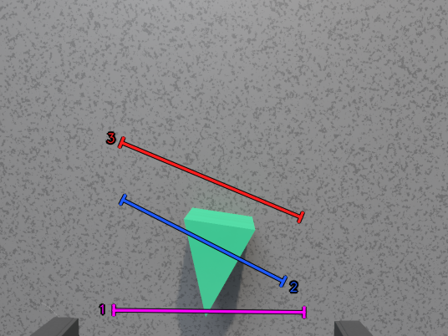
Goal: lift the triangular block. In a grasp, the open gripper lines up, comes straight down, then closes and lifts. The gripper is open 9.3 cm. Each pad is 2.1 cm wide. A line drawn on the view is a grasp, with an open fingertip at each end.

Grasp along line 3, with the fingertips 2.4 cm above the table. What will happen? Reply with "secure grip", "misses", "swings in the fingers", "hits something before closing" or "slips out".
misses
